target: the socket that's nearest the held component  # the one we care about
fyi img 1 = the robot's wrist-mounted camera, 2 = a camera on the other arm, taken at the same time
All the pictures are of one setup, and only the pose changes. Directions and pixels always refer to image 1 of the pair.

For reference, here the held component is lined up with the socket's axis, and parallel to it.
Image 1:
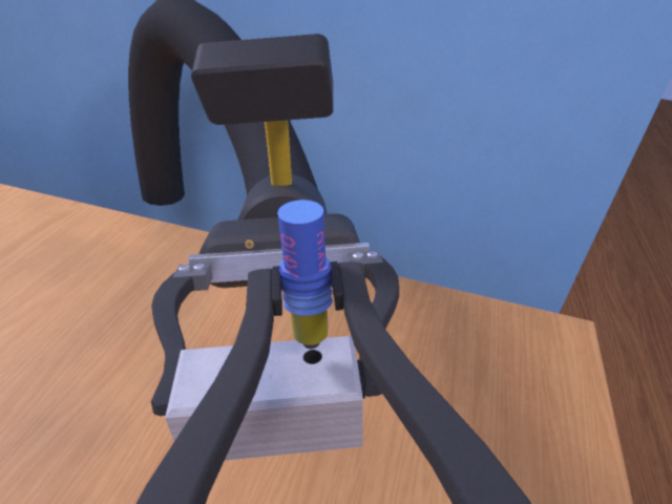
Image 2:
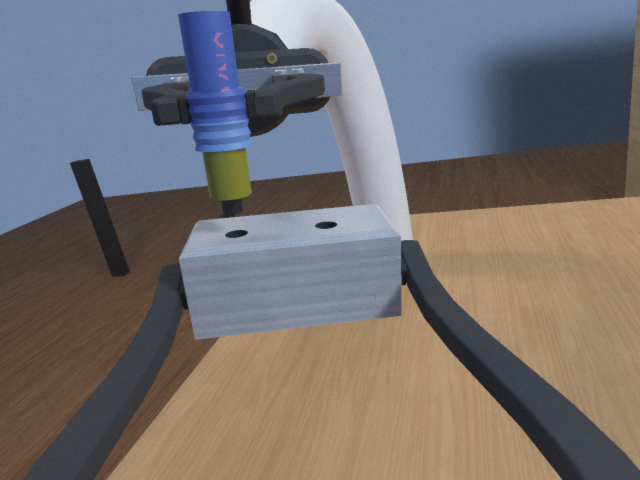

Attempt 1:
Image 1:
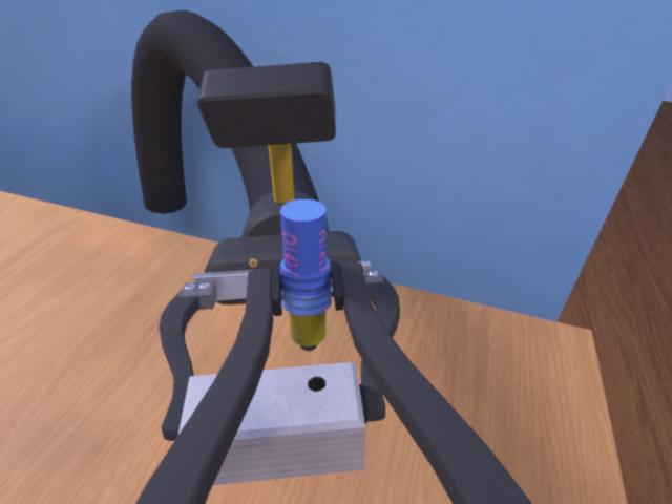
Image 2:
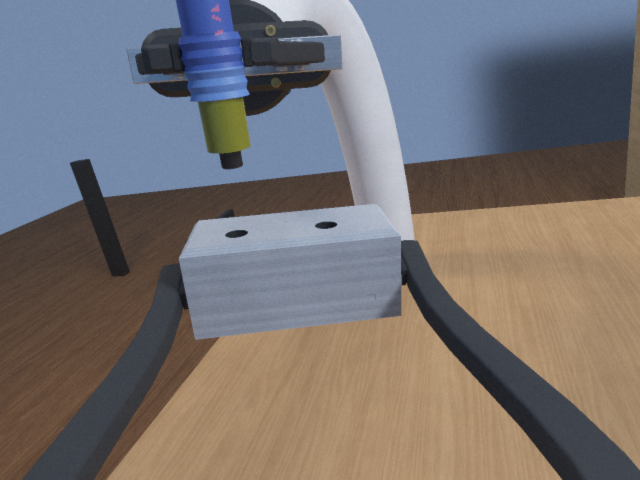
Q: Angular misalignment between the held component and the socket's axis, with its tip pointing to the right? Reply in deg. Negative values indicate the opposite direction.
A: -2
